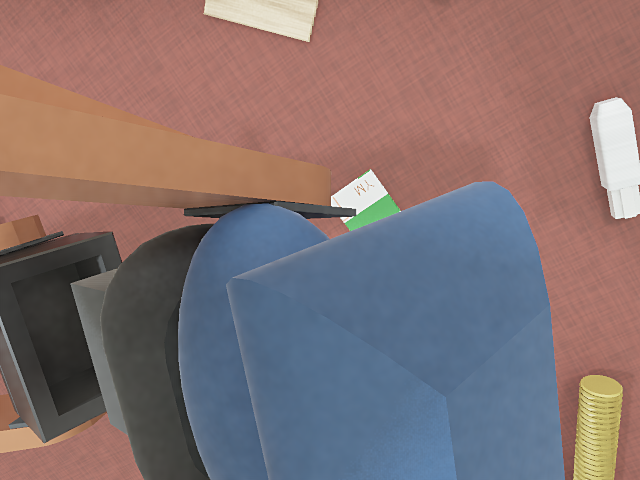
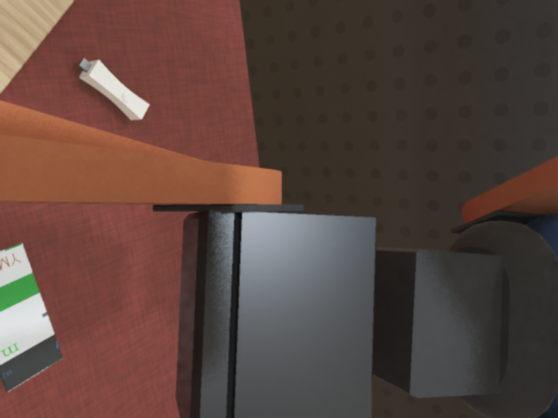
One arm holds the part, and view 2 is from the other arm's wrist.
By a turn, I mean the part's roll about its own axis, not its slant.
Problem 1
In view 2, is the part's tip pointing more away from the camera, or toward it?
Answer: Toward
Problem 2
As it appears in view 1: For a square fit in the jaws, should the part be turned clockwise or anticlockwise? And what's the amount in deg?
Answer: Clockwise, 16 deg
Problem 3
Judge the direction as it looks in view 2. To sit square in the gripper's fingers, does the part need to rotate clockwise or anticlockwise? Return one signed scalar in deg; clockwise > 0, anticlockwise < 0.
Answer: -16
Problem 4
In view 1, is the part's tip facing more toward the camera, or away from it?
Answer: Away
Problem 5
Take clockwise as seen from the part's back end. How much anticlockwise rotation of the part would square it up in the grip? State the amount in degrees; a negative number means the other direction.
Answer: -16
